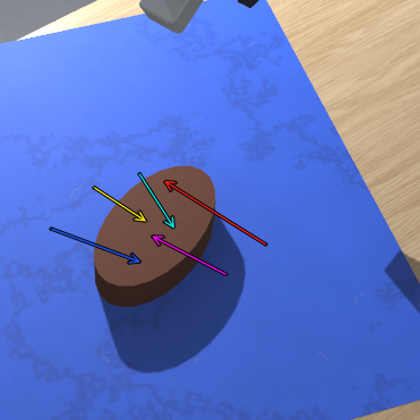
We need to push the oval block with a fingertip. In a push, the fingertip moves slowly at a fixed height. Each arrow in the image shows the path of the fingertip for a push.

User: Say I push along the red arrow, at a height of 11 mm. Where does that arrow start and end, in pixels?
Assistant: From (265, 244) to (165, 181)

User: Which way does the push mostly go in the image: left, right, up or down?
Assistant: left

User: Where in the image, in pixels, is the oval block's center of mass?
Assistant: (155, 234)

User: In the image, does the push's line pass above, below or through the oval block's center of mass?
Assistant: Above it

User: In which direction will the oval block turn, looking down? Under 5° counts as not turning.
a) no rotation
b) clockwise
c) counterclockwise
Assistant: c
